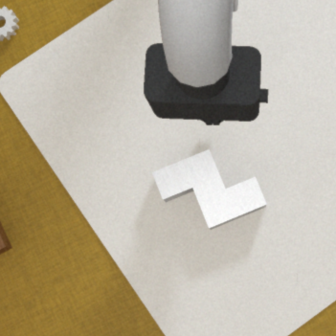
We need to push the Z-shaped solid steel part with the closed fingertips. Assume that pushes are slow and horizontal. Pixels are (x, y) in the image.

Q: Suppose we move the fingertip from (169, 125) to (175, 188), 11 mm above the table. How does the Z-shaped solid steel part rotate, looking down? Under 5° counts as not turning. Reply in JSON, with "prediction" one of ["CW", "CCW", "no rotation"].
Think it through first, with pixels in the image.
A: In the image, it goes mostly down.
The center of mass is at (209, 189).
The push's line passes left of the center of mass.
Pushing down, left of the center of mass, turns it counterclockwise.
Answer: {"prediction": "CCW"}
